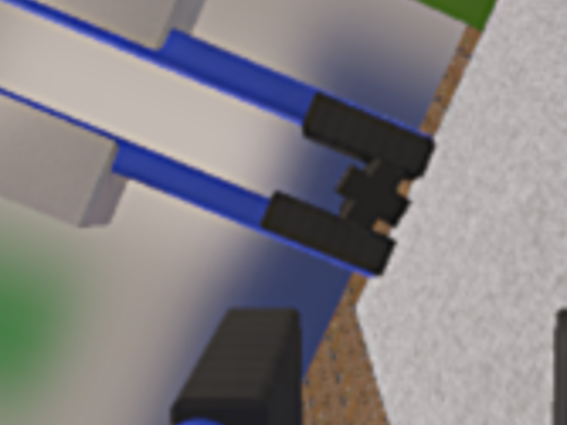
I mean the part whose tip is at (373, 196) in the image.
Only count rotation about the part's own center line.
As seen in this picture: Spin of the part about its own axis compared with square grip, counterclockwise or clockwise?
Clockwise
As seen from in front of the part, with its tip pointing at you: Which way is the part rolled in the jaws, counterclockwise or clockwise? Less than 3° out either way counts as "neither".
Clockwise
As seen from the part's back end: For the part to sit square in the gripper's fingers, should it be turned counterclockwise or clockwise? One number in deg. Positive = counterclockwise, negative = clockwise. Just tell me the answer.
-9
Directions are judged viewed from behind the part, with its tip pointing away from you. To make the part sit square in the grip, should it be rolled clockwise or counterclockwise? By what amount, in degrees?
Clockwise, 9°
